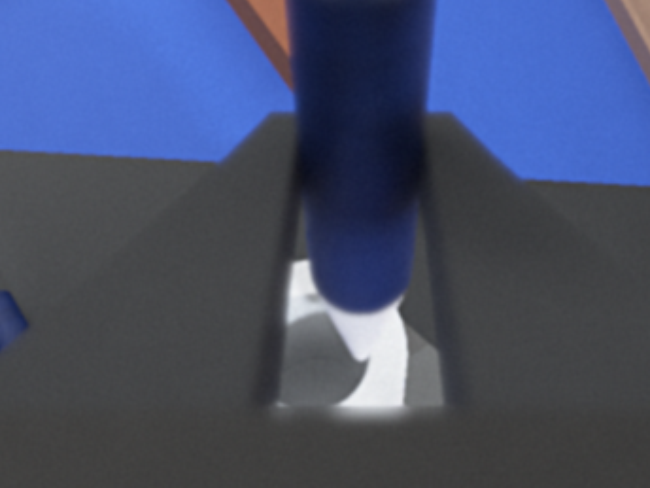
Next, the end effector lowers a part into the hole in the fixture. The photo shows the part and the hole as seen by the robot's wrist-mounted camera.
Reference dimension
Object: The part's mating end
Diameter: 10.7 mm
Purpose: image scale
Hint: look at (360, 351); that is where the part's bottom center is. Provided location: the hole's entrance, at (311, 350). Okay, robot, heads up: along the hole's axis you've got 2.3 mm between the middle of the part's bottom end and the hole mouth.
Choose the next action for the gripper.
Shift the part 0.0062 m left. Then guide it straight in.
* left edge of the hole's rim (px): (252, 354)
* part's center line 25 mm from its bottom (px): (360, 258)
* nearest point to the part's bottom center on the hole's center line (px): (310, 343)
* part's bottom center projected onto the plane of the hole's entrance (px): (360, 358)
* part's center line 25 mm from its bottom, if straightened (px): (361, 258)
